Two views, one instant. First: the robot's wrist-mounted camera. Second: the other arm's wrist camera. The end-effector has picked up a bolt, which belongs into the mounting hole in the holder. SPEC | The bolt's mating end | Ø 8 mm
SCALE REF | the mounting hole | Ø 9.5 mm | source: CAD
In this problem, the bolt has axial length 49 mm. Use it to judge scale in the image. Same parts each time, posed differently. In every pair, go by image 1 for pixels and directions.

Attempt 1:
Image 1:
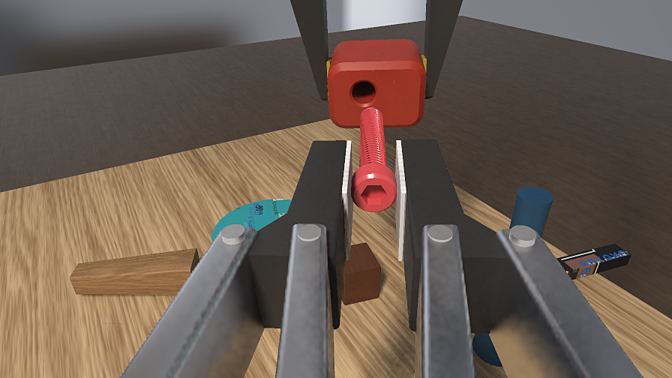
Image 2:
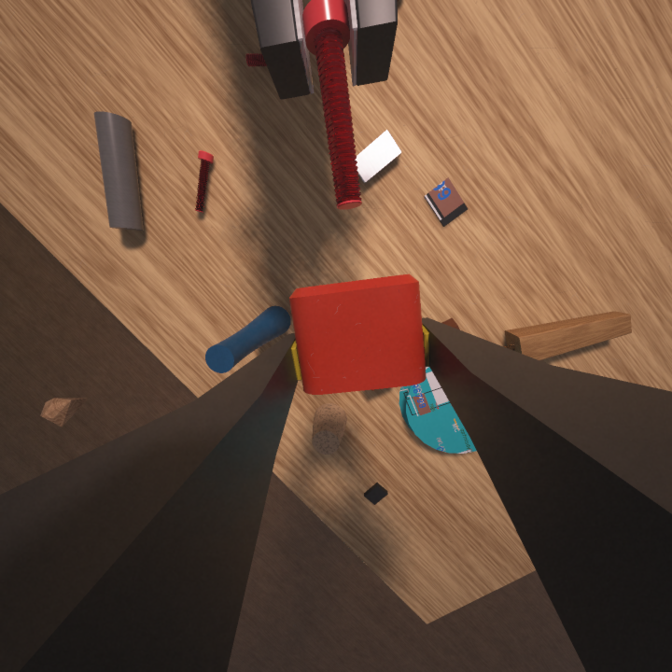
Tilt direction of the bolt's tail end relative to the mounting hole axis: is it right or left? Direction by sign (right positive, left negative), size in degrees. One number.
1
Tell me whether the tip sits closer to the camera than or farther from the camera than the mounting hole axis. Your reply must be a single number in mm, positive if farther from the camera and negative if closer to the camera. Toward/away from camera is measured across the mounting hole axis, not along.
-0.1
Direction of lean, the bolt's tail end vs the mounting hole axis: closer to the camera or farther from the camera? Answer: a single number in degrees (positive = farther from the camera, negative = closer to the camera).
0
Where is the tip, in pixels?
(371, 117)
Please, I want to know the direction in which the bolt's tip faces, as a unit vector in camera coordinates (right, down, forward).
[0.05, -0.56, 0.83]

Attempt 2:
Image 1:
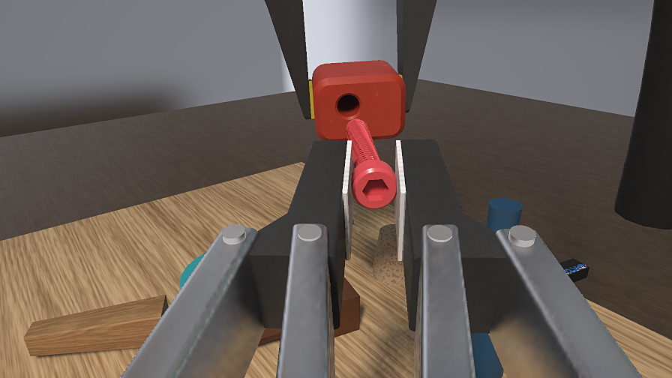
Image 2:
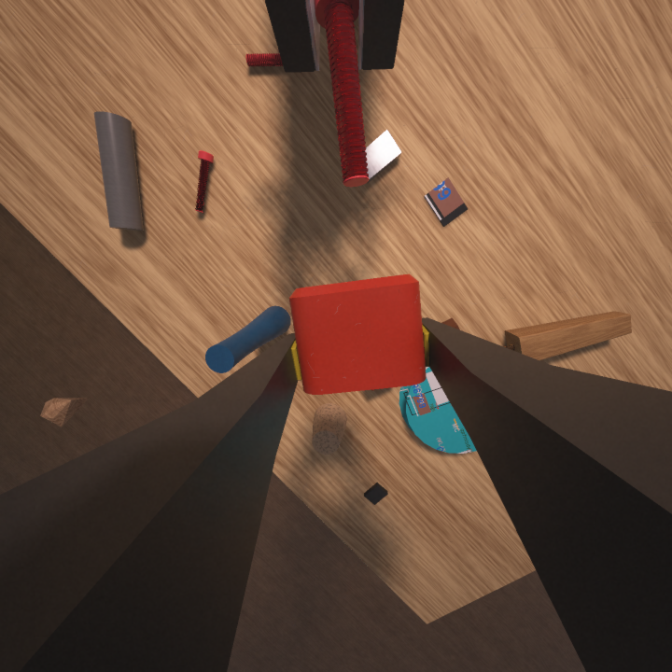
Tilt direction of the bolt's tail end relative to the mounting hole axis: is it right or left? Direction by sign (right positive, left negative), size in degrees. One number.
0
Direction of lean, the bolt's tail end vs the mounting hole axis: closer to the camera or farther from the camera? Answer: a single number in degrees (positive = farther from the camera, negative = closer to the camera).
0
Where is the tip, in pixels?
(356, 128)
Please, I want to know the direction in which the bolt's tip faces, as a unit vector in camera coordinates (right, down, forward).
[-0.06, -0.46, 0.89]
